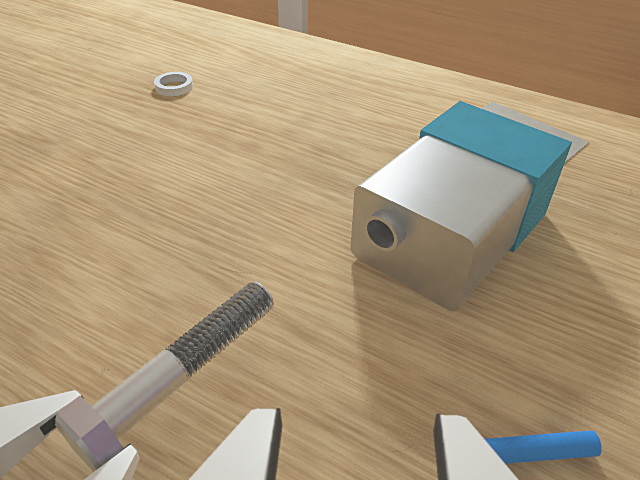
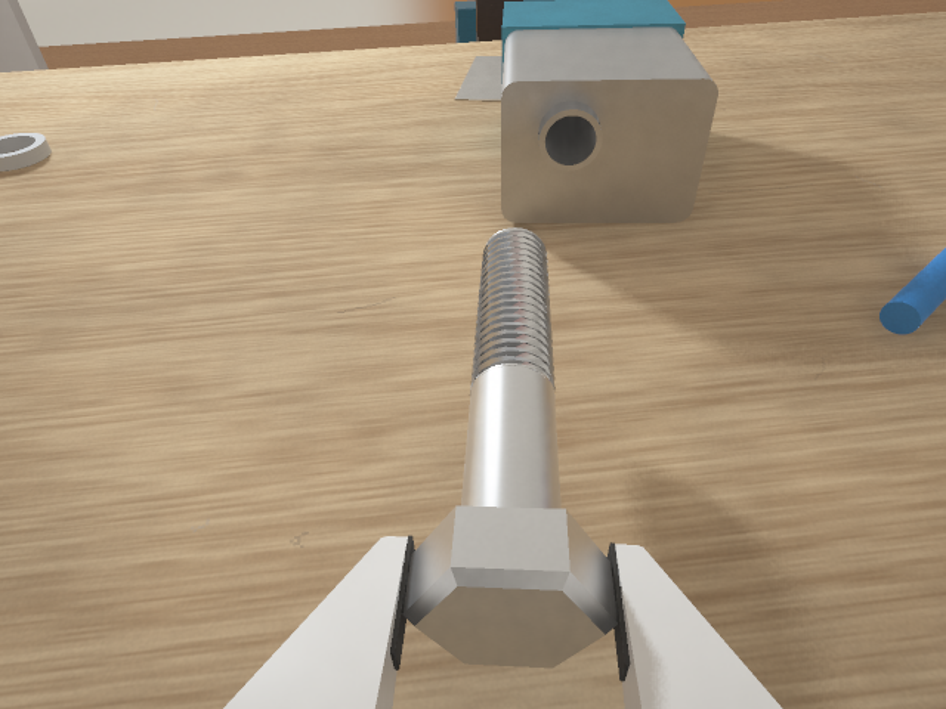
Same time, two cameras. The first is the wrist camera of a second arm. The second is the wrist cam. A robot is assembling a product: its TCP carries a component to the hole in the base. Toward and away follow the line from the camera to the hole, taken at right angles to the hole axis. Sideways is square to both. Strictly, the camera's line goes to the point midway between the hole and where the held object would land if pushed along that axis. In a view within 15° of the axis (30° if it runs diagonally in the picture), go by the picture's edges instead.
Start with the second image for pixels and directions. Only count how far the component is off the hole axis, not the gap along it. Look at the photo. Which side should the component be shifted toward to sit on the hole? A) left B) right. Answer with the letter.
B
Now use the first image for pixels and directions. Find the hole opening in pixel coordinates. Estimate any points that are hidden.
[380, 233]
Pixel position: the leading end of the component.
[262, 295]
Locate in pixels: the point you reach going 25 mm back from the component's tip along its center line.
[220, 329]
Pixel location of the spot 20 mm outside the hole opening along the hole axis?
[355, 255]
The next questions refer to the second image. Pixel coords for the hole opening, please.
[570, 141]
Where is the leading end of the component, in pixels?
[514, 254]
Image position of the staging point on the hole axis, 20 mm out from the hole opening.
[574, 167]
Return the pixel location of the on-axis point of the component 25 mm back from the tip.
[513, 316]
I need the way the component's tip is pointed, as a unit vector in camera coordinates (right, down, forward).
[0.06, -0.65, 0.76]
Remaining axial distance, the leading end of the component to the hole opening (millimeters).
65.6 mm
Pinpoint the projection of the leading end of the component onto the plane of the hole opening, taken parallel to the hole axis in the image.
[516, 147]
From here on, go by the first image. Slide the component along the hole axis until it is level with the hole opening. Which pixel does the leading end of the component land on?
[352, 221]
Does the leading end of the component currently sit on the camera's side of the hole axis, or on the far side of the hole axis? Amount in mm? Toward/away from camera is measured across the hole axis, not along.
10.8 mm to the far side
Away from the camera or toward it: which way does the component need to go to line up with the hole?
toward
